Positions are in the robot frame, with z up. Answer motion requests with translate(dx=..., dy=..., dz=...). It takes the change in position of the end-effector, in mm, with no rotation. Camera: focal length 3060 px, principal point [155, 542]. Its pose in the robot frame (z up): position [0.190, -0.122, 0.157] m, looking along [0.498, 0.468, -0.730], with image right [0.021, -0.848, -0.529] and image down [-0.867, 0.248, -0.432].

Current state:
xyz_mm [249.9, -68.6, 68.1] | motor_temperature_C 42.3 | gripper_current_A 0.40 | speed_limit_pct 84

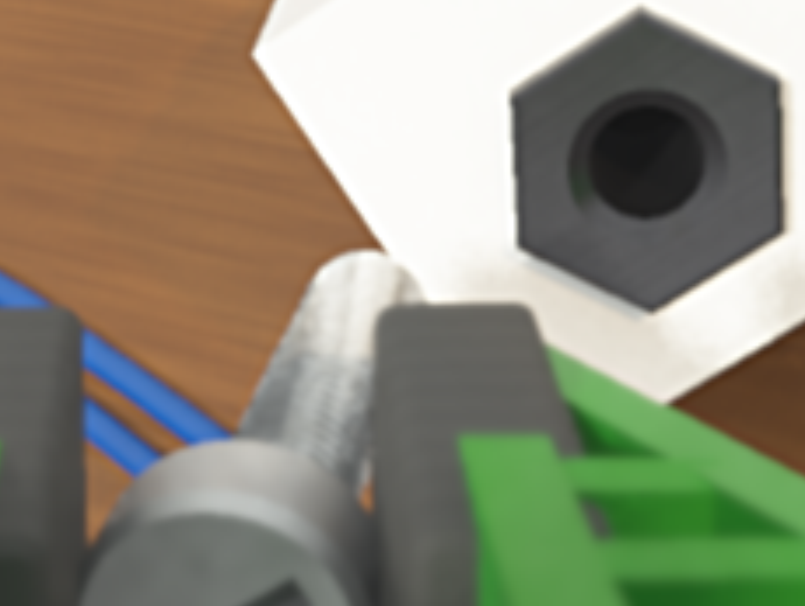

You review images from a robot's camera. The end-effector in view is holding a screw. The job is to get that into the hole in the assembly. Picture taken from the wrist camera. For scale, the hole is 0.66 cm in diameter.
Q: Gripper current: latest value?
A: 0.40 A
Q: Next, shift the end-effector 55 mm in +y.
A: translate(dx=0.0, dy=55.0, dz=0.0)
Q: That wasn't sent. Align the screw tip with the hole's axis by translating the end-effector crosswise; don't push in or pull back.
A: translate(dx=-0.8, dy=-12.4, dz=-6.3)
